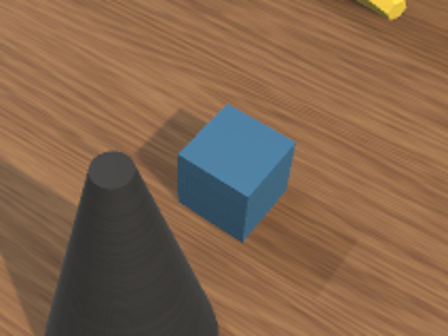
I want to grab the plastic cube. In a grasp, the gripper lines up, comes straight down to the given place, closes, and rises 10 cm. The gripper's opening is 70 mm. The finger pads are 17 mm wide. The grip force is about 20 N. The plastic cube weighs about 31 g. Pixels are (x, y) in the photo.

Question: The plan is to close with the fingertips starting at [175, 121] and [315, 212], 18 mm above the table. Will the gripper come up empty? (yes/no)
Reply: no
